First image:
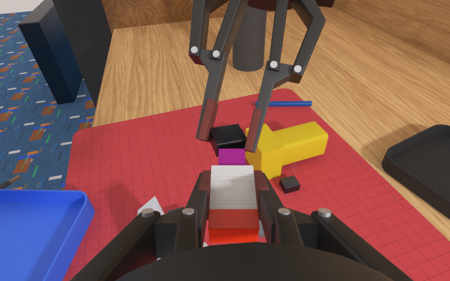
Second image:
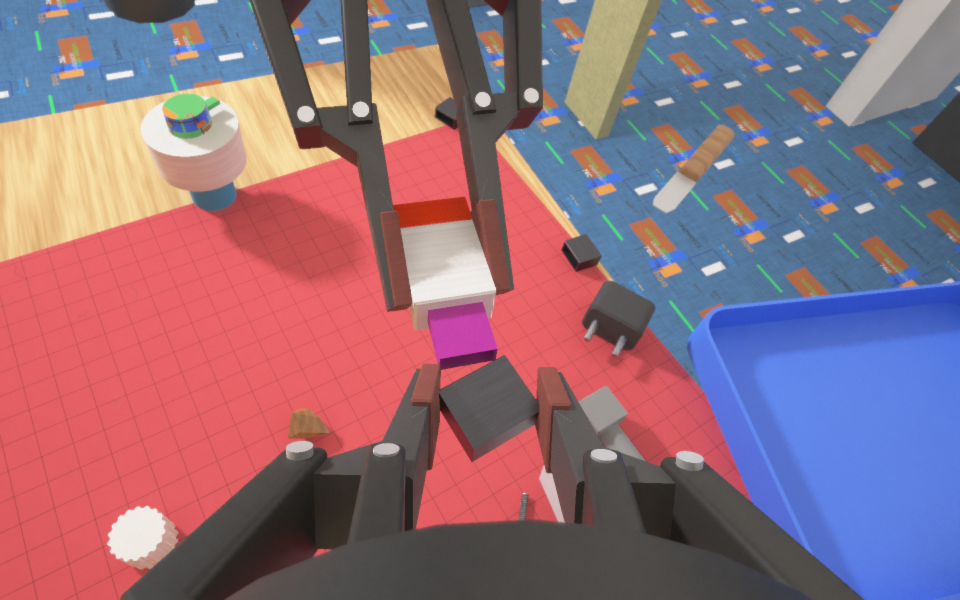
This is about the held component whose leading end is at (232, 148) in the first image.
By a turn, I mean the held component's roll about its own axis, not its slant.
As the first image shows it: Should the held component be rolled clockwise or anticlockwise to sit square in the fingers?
clockwise
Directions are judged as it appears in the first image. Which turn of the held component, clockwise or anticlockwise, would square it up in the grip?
clockwise
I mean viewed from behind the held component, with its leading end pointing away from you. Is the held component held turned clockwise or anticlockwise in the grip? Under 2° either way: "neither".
clockwise
